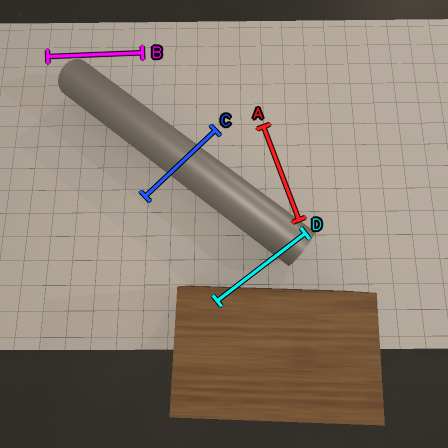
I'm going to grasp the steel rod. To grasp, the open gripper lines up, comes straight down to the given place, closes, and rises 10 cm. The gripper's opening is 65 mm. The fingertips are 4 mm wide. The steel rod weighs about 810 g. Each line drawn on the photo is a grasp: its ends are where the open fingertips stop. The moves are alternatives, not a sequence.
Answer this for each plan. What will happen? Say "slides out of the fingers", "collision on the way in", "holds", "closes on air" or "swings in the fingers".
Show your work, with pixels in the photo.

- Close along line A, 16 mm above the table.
Open fingertips: (263, 126) and (298, 219)
Way in: a finger hits the steel rod at (302, 228).
Answer: collision on the way in

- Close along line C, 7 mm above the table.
Open fingertips: (145, 196) and (215, 130)
Way in: clear.
The fingers overlap it by 19 mm from their tips.
Width at the pads: 26 mm
Once gripped, the pads press on it about 5° from head-on.
Weight: about 810 g
Center of mass: (181, 158), 1 mm horizontally from the middle of where it's gripped
The pads can hold that.
Answer: holds
